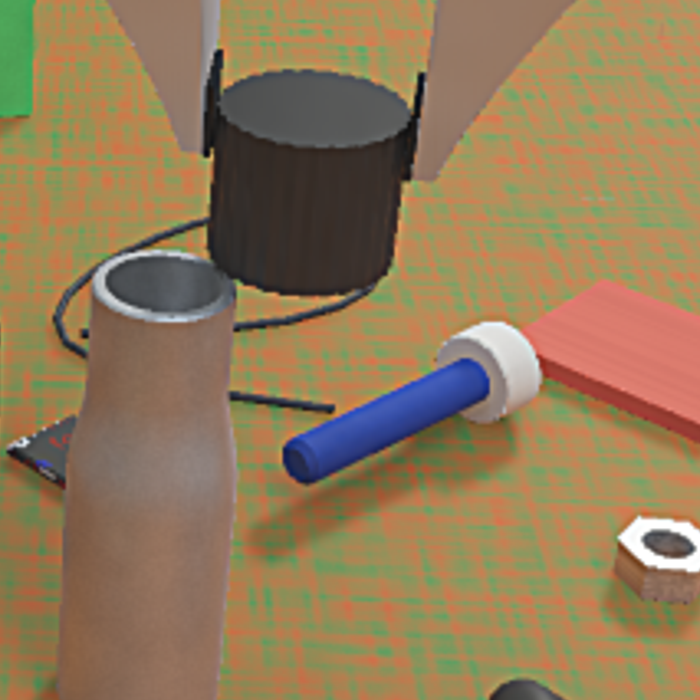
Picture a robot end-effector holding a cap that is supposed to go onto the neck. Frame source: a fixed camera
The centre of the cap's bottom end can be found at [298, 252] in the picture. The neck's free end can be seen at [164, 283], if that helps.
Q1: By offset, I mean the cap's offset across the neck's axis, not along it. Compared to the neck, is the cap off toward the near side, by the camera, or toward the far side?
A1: Toward the far side, 11.7 mm.
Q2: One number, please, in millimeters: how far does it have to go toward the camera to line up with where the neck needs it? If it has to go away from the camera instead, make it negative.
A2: +11.7 mm
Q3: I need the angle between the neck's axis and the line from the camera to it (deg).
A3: 61
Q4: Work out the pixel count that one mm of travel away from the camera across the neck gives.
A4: 2.9
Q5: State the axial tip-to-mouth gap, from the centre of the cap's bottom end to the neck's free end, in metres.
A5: 0.0014
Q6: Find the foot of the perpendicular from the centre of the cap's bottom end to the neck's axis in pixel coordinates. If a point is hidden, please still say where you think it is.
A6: [164, 275]
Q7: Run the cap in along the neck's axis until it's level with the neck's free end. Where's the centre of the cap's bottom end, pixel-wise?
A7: [298, 260]
